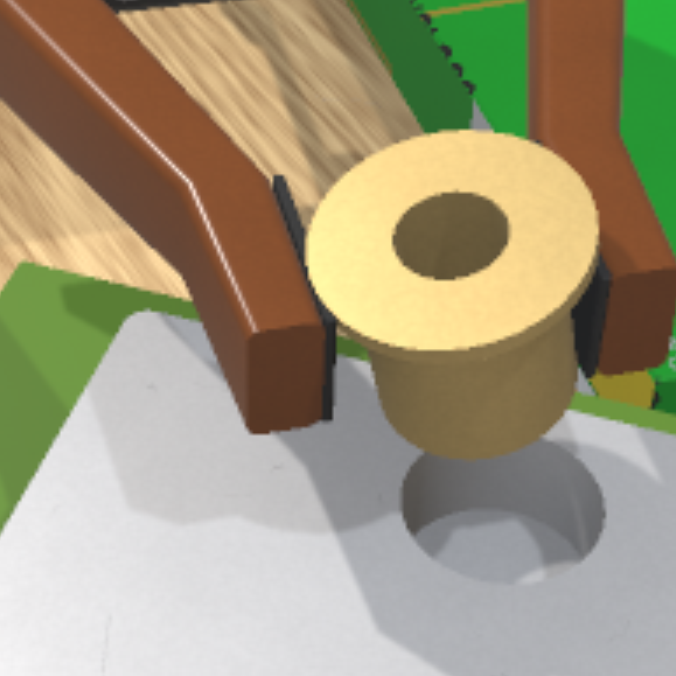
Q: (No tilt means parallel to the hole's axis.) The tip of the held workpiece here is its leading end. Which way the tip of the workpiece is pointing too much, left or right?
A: It points too much to the right.
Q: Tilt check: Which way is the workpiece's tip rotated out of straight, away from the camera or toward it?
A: The tip is rotated 8.4° away from the camera.
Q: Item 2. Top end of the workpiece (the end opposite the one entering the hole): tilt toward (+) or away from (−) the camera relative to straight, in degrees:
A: 8.4°
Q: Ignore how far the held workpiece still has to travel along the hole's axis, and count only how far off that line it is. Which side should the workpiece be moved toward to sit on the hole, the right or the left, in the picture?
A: right
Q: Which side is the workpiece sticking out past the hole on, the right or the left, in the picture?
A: left
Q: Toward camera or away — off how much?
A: 6.2 mm away from the camera.
